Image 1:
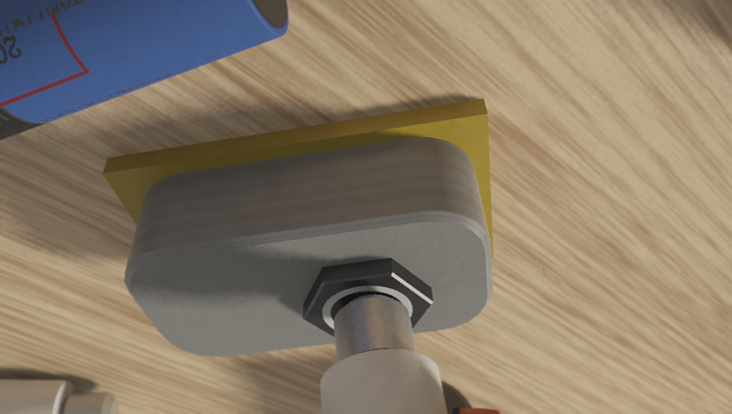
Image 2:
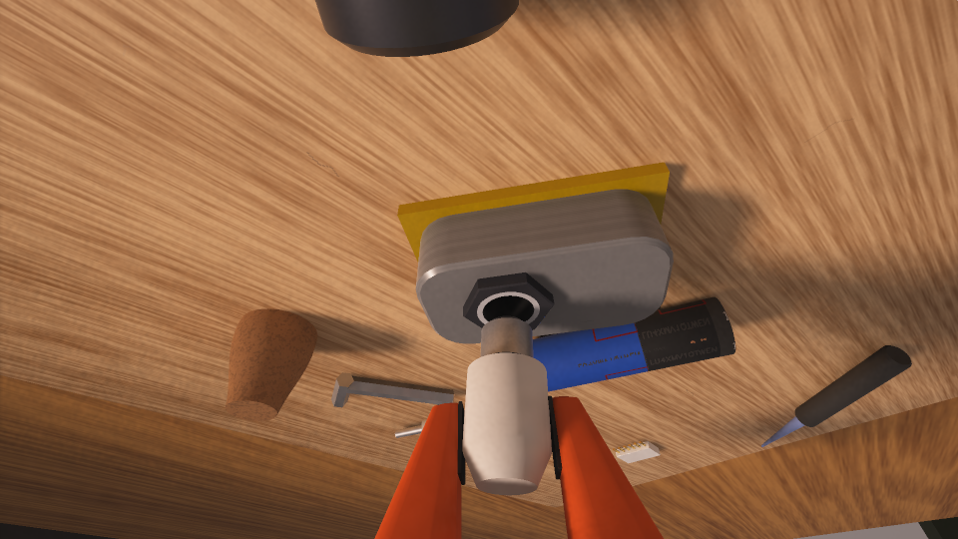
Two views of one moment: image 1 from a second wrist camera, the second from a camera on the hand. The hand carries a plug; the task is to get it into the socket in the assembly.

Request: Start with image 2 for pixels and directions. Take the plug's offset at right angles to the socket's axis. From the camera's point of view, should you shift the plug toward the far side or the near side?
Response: The near side
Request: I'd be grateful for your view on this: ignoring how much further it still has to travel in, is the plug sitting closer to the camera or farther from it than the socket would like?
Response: farther
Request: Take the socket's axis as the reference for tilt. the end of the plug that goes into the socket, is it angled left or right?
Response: right
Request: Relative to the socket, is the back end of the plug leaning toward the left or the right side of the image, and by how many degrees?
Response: Toward the left side, 4 degrees
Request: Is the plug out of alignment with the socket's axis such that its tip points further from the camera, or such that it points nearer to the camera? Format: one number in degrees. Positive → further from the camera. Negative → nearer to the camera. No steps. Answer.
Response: 0
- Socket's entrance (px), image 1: (367, 312)
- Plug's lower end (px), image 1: (370, 310)
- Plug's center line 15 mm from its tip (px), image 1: (380, 386)
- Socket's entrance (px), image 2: (508, 311)
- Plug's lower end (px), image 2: (506, 325)
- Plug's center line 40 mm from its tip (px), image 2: (506, 486)
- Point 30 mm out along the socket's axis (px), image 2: (517, 421)
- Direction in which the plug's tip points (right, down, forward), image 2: [0.03, -0.75, 0.66]
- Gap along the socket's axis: 2.1 mm
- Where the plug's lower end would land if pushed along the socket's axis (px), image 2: (506, 319)
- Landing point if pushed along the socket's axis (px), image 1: (369, 300)
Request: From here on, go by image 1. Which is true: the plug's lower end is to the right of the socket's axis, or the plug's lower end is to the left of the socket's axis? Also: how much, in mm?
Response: Right, 0.5 mm
